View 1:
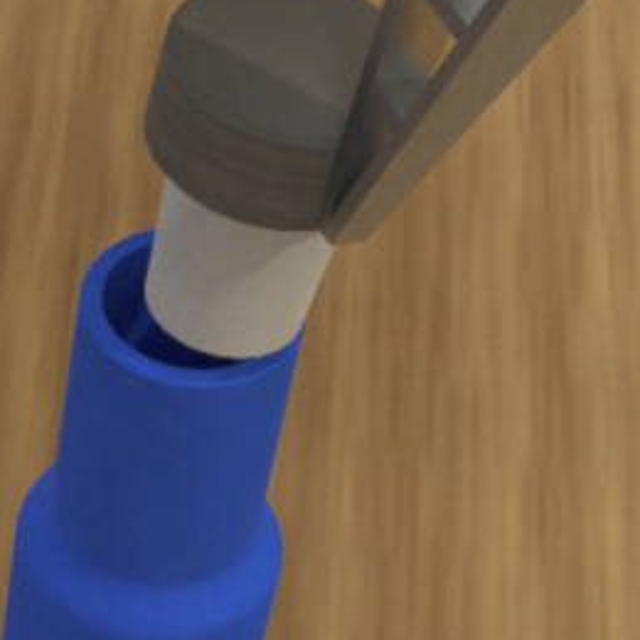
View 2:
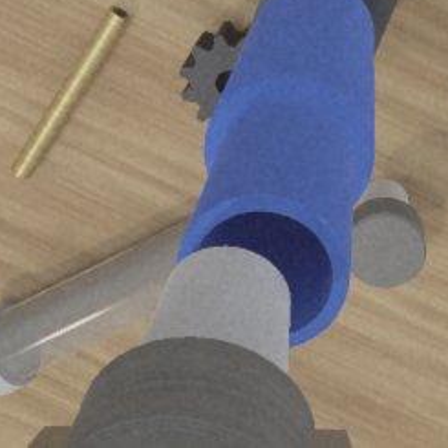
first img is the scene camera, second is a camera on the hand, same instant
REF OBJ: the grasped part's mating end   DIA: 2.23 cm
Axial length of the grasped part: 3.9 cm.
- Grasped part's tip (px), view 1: [224, 301]
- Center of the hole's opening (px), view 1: [192, 303]
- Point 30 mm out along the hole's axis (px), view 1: [225, 121]
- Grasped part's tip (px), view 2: [227, 299]
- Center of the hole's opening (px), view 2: [262, 275]
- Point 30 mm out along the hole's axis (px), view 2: [233, 409]
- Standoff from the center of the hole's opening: 4.5 mm
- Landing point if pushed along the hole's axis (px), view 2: [232, 282]
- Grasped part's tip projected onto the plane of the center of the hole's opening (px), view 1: [219, 327]
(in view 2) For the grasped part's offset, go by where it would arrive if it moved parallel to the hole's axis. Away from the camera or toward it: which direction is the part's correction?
Toward the camera.
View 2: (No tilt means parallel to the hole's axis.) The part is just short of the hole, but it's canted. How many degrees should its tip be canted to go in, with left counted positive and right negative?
-2°
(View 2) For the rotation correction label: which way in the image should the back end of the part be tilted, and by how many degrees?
Left, 2°
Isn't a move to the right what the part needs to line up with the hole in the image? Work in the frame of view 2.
Yes
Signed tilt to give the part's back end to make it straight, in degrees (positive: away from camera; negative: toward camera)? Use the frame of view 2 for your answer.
-5°
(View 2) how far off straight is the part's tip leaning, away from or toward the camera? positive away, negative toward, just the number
-5°
